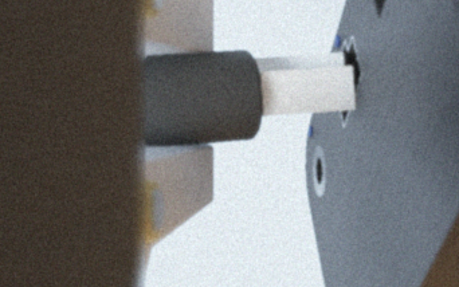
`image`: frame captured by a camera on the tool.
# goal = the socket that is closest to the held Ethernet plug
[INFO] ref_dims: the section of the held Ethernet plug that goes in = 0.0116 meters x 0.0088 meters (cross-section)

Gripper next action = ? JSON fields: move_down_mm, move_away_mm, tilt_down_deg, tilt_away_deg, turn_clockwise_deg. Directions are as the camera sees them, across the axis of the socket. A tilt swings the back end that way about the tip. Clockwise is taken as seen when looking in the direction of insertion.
{"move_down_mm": -0.9, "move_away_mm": -1.1, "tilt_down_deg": -4, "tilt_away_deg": 6, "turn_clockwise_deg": -40}
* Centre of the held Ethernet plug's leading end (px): [340, 88]
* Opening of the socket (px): [348, 82]
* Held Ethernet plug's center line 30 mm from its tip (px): [153, 101]
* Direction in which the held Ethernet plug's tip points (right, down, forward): [0.96, -0.07, 0.28]
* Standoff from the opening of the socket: 1.0 mm
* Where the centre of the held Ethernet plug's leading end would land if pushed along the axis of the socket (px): [346, 88]
